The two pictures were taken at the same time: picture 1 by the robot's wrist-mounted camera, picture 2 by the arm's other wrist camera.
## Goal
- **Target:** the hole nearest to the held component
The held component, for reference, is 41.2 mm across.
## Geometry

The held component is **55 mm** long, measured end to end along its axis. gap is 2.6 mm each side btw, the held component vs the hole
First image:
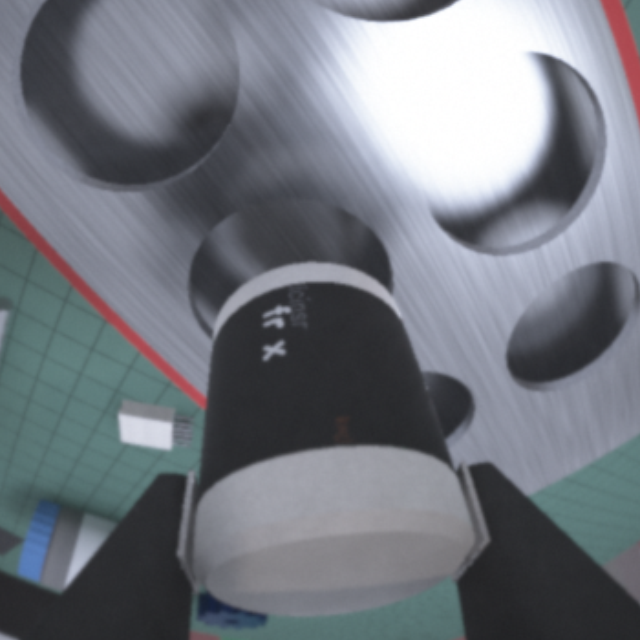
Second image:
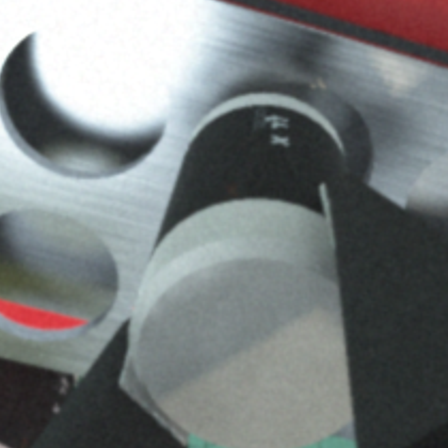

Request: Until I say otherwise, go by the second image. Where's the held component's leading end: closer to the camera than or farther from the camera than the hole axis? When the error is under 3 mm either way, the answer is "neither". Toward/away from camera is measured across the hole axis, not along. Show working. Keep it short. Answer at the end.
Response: The second image: leading end at (264, 163), hole at (290, 160)
The first image: leading end at (307, 336), hole at (291, 294)
Let g be the gap along the axis, d the offset away from the second image's camera, and s the offset to the right in the second image
s ≈ -6.8 mm
In the second image it looks 0.0 mm out along the axis: 0.53 g + 0.85 d + 0.04 s = 0.0
In the first image it looks 9.5 mm out along the axis: 0.57 g - 0.65 d - 0.5 s = 9.5
Solving: g = 6.5 mm, d = -3.7 mm
So: closer
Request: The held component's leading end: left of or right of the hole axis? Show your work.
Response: Leading end at (264, 163), hole at (290, 160)
Gap along the axis ≈ 6.5 mm
Pushed straight in, it lands at (264, 150)
Its miss has a component of 24.7 px left
Scale that way ≈ 3.65 px/mm
Offset = 24.7 / 3.65 = 6.8 mm
So: left
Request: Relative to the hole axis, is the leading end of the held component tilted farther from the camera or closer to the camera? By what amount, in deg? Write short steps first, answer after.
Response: If it were straight, the held component would be seen about 32° from end-on
It's seen about 32° from end-on
Its rear end leans 32 - 32 = 0°
So: 0°
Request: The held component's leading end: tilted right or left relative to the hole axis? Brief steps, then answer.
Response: Leading end at (264, 163)
50 mm back along its center line: (258, 331)
If it were straight, that would be at (270, 332)
The difference has a component of 11.9 px left
At about 6.08 px/mm, that's 11.9 / 6.08 = 2.0 mm
Its rear end leans asin(2.0 / 50) = 2° that way, so its leading end points right
So: right
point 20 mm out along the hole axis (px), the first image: (294, 354)
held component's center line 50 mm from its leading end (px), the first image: (333, 552)
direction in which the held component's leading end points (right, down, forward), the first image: [-0.03, -0.53, 0.85]
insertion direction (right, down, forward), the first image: [0.00, -0.50, 0.86]
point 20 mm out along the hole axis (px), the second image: (295, 206)
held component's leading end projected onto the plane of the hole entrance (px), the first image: (306, 318)
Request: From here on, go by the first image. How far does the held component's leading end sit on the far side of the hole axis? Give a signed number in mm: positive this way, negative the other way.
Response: 7.1
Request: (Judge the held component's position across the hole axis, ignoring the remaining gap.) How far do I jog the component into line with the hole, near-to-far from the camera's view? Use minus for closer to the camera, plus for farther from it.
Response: -7.1 mm
